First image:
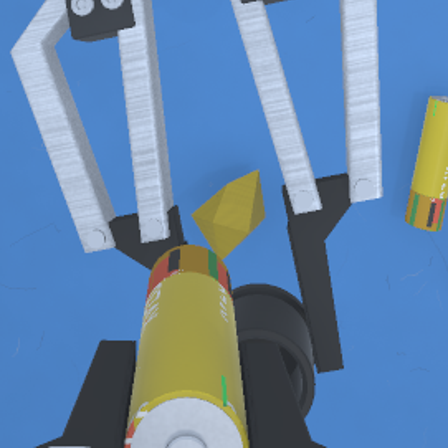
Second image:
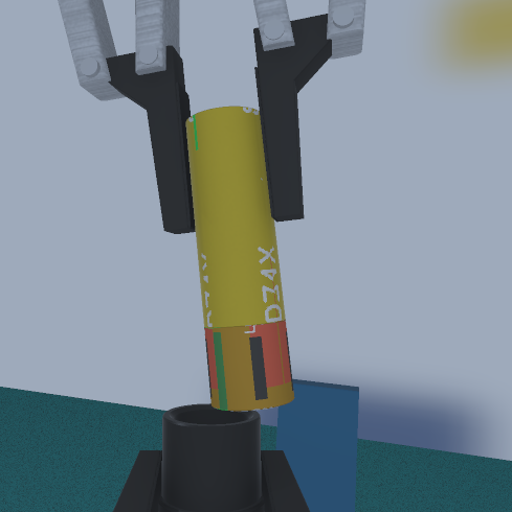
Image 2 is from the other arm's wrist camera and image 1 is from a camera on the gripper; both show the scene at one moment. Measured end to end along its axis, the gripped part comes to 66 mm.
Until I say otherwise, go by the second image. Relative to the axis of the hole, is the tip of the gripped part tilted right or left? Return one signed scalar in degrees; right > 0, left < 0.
5
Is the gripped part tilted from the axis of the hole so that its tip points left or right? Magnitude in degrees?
Right, 5 degrees
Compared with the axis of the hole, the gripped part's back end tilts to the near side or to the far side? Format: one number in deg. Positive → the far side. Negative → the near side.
1
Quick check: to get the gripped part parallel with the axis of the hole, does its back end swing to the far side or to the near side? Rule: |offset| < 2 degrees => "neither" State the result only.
neither
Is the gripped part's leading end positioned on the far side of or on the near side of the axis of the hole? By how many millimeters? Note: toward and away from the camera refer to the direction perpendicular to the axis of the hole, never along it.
Near side, 28.2 mm
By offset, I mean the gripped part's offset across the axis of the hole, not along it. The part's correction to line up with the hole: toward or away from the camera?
Away
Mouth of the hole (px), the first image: (258, 384)
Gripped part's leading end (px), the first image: (189, 285)
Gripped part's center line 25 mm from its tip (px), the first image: (188, 334)
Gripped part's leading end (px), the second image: (252, 402)
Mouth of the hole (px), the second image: (211, 413)
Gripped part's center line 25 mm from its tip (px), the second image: (241, 287)
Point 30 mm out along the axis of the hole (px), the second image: (211, 301)
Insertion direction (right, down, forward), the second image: [0.00, 0.99, -0.14]
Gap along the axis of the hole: 8.9 mm
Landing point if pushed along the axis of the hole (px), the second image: (253, 444)
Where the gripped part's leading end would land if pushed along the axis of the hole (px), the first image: (193, 270)
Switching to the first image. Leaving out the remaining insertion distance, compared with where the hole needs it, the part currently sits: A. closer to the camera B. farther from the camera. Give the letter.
A
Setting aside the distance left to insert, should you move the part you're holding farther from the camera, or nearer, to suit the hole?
Farther
